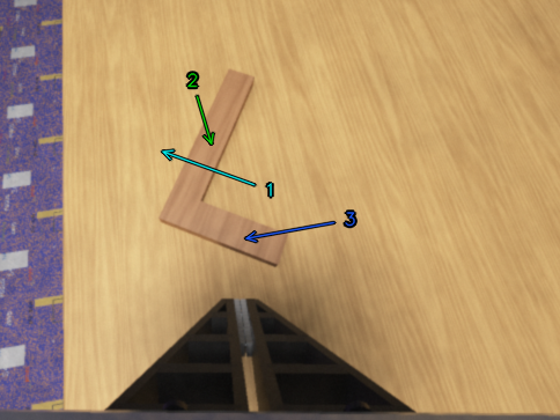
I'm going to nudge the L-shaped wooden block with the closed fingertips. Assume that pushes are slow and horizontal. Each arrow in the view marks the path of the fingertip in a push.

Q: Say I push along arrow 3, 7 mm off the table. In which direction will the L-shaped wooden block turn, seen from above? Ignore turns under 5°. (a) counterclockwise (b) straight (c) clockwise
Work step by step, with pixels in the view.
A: The push goes from [334, 222] to [246, 238].
In the view, it goes mostly left.
The center of mass is at [218, 171].
The push's line passes below the center of mass.
Pushing left, below the center of mass, turns it clockwise.
Answer: c
